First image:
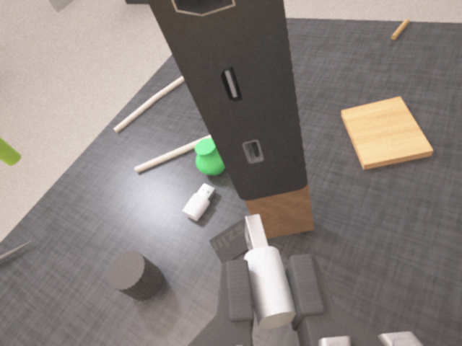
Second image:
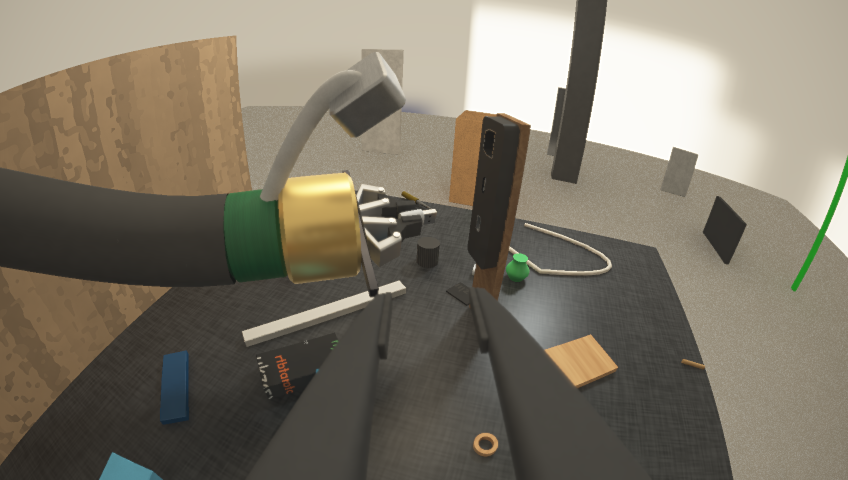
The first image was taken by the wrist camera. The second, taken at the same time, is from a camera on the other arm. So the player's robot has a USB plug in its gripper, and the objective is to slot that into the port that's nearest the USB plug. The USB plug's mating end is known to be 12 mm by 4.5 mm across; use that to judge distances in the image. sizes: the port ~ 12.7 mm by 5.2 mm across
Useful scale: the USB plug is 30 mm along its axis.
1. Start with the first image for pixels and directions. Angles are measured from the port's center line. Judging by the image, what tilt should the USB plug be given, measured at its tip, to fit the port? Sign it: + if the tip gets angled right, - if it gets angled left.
6°
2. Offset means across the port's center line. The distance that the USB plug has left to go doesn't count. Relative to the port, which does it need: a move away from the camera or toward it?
away
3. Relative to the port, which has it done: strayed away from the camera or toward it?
toward
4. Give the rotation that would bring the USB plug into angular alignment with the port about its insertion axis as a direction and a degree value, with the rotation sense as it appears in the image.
anticlockwise 14 deg
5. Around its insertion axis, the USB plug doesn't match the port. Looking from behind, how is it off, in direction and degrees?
Clockwise by 14°
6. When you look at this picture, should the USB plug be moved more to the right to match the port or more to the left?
right
